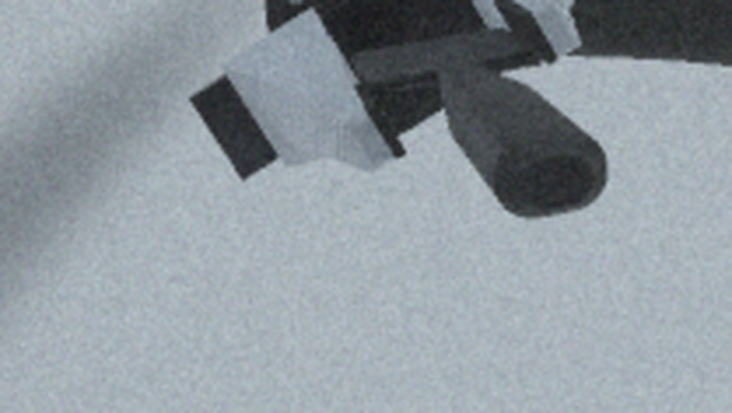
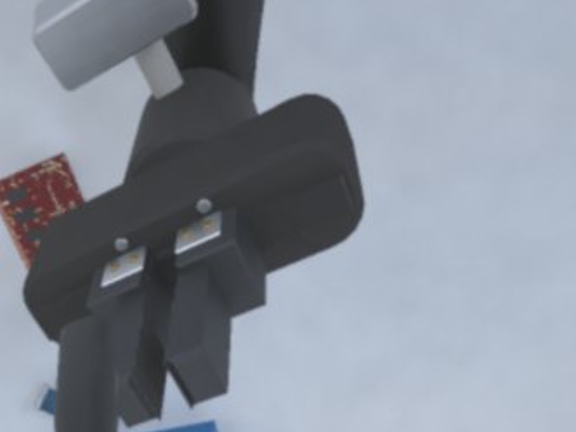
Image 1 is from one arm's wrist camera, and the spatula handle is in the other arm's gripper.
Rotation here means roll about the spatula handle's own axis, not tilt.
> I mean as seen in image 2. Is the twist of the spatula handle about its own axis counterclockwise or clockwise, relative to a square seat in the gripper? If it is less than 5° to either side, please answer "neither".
Counterclockwise
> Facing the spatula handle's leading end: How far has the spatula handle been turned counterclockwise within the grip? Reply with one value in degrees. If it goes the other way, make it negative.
-22
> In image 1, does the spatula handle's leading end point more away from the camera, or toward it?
Toward
